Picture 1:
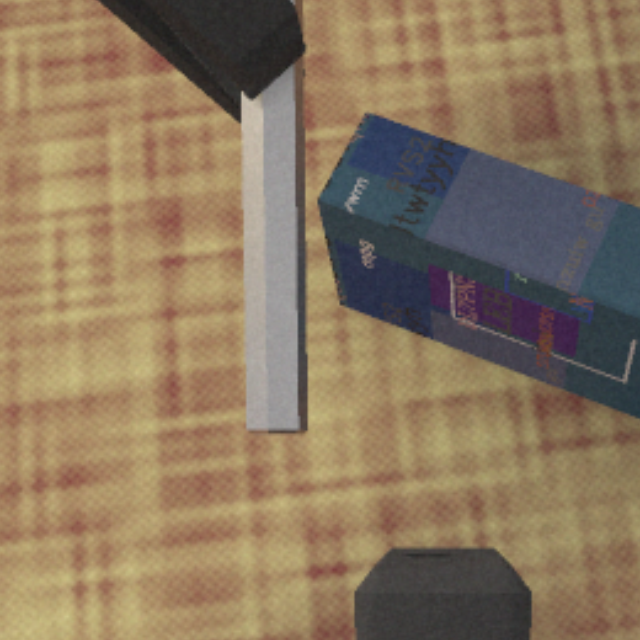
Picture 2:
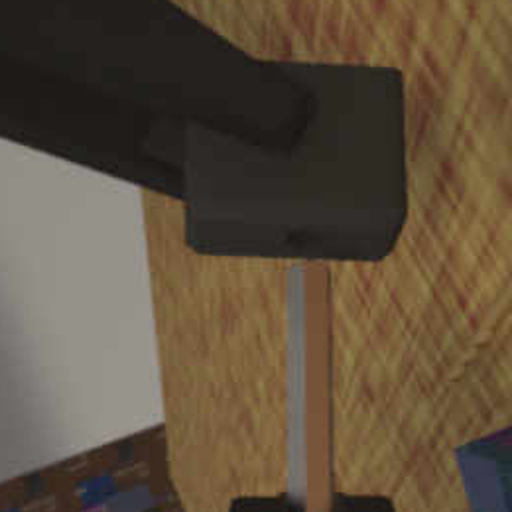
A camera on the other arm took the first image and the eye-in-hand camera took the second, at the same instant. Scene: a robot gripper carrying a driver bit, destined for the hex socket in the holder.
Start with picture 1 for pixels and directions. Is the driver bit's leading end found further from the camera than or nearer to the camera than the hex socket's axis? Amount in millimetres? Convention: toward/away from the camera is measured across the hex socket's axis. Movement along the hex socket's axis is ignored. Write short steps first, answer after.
Picture 1: tip at (277, 433), hex socket at (432, 555)
Picture 2: tip at (309, 268), hex socket at (305, 239)
Let g be the gap along the axis, d the offset away from picture 1's camera, and s the offset to the right in picture 1
s ≈ -16.7 mm
In picture 1 it looks 13.1 mm out along the axis: 1.0 g + 0.07 d = 13.1
In picture 2 it looks 0.6 mm across the axis (right is positive): 1.0 d - 0.04 s = 0.6
Solving: g = 13.1 mm, d = -0.1 mm
Answer: Nearer, 0.1 mm
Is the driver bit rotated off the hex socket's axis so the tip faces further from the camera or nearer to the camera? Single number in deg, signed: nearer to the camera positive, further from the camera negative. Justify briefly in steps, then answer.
If it were straight, the driver bit would be seen about 92° from end-on
It's seen about 92° from end-on
Its tail end leans 92 - 92 = 0°
Answer: 0
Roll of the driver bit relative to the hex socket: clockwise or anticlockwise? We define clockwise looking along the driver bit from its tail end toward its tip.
Anticlockwise
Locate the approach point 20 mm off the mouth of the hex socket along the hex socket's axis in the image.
(432, 371)
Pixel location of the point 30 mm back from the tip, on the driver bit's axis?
(273, 146)
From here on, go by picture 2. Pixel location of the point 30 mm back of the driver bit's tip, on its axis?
(311, 469)
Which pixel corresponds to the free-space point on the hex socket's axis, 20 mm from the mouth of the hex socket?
(306, 353)
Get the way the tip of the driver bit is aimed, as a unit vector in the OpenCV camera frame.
[0.00, -0.97, 0.25]
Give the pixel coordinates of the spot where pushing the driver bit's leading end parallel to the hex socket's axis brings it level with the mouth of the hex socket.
(309, 186)
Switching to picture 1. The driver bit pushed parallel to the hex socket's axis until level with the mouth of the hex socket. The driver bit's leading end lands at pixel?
(279, 556)
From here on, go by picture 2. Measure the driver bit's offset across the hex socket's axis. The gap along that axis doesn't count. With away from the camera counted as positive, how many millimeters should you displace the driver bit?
16.7 mm
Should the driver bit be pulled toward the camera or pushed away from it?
pushed
